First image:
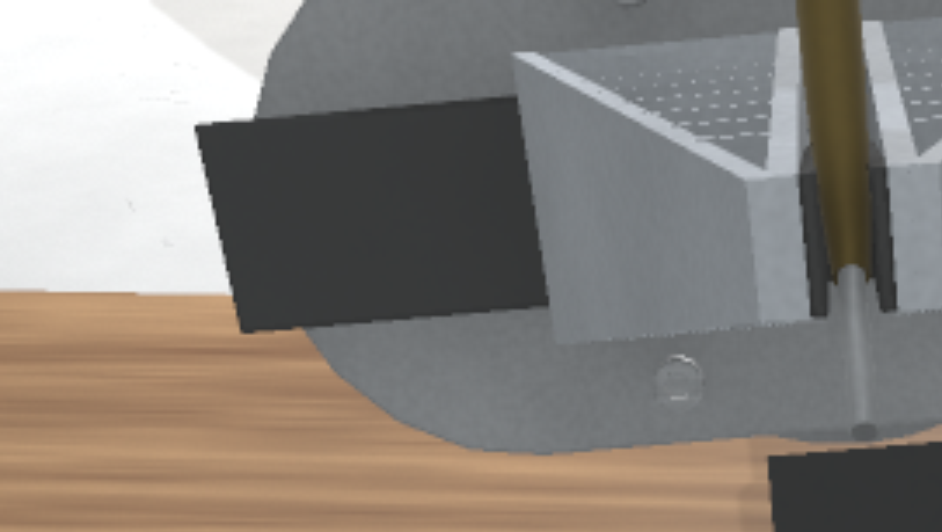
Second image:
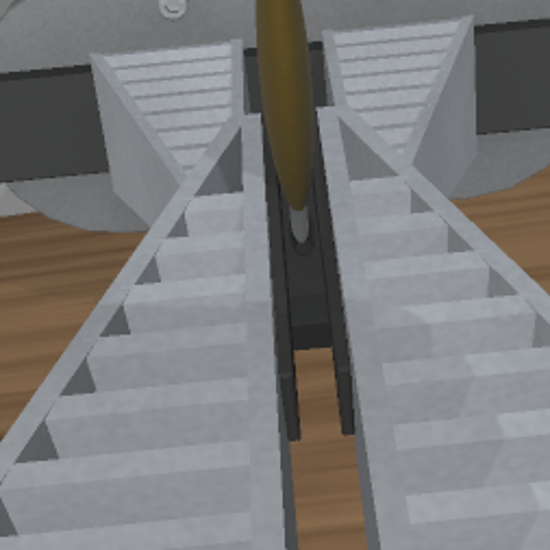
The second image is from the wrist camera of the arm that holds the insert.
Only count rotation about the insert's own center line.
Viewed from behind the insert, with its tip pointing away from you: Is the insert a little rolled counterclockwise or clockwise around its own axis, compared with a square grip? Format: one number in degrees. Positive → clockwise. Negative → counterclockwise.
0
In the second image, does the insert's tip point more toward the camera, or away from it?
away
